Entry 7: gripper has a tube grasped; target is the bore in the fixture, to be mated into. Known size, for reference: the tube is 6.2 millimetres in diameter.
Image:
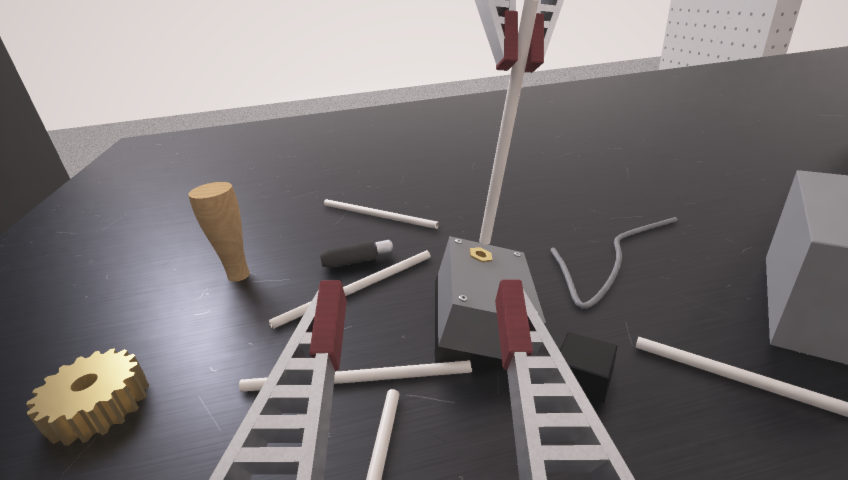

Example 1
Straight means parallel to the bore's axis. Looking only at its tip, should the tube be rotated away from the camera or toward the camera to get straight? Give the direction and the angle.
Toward the camera, 3°
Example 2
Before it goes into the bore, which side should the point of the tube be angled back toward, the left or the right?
It should be angled back toward the left.
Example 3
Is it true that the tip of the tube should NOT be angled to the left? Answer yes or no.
no
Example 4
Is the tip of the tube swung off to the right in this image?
Yes.
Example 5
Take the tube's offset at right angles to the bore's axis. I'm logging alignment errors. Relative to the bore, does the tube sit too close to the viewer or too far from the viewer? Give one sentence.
It sits too close to the viewer.
